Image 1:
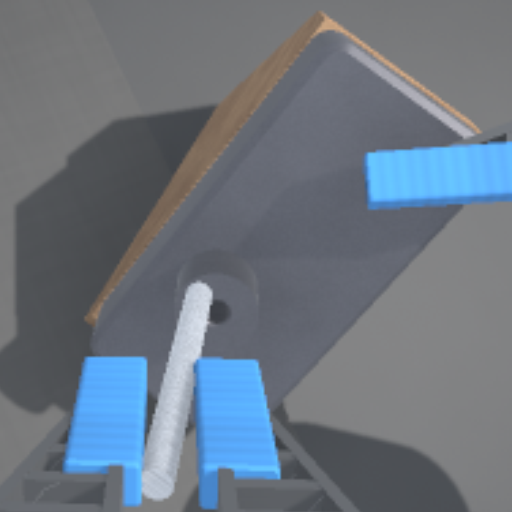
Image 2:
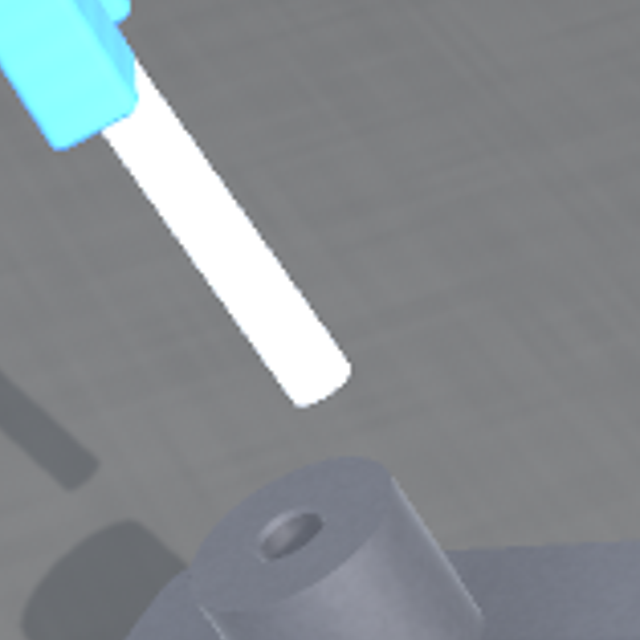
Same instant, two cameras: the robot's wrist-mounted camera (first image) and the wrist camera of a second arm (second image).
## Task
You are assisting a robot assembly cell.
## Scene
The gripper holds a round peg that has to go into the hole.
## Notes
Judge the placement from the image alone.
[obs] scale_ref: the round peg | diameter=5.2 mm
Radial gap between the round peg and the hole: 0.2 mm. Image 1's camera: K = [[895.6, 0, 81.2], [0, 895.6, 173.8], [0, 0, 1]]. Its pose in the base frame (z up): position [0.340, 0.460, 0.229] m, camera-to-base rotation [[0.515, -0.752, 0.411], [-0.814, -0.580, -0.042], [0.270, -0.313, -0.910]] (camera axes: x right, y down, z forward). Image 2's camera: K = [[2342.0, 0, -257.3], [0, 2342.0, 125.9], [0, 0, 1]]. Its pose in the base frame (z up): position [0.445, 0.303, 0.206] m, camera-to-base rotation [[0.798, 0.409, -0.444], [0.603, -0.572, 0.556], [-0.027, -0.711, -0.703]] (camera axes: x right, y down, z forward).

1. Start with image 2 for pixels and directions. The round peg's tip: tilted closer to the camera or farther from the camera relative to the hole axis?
Closer
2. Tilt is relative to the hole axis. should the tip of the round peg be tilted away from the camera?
yes
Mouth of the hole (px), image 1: (216, 312)
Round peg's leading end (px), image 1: (199, 293)
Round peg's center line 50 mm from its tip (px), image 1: (165, 442)
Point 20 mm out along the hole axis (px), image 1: (214, 358)
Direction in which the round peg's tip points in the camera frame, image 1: [0.22, -0.32, 0.92]
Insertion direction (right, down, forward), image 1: [0.16, -0.29, 0.95]
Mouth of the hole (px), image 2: (288, 532)
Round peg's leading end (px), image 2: (322, 384)
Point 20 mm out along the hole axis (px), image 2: (152, 332)
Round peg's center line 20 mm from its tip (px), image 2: (177, 178)
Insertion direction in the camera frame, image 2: [0.57, 0.80, 0.21]
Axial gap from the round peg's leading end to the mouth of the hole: 8 mm
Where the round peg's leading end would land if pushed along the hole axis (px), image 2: (376, 466)
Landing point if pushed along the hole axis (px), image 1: (200, 277)
